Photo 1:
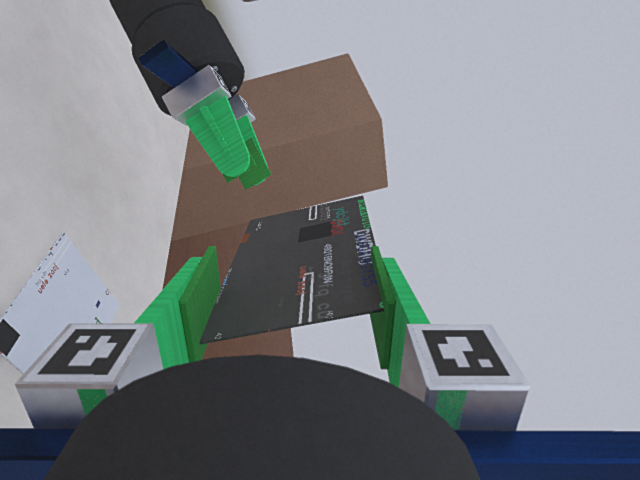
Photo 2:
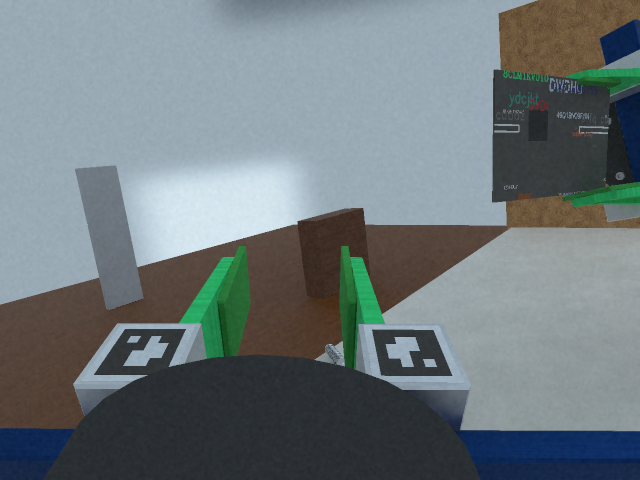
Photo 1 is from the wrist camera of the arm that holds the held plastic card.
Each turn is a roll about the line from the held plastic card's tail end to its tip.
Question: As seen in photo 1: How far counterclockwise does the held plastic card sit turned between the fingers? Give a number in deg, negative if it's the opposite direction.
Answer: 14
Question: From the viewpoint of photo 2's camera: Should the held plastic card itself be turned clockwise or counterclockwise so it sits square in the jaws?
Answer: counterclockwise
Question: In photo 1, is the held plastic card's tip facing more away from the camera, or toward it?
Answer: away
